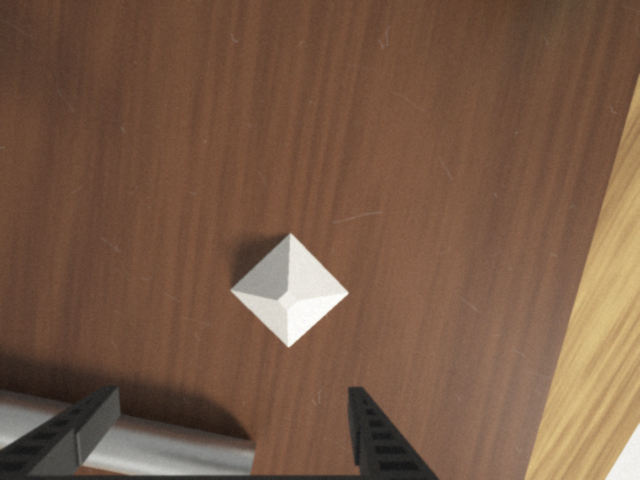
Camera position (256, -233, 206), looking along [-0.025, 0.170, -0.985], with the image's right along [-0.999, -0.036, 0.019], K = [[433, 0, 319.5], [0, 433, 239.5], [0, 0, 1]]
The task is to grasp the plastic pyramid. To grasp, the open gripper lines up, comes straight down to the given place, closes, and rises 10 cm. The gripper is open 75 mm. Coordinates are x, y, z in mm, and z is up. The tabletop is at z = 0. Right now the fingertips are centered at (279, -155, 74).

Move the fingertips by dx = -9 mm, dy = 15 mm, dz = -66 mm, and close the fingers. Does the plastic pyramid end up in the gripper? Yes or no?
No

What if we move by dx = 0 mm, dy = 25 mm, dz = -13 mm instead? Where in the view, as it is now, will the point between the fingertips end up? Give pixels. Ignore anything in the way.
(240, 445)

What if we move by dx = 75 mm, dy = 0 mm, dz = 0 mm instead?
(4, 395)

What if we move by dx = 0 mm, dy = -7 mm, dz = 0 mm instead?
(234, 382)

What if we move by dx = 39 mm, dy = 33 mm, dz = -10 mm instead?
(129, 467)
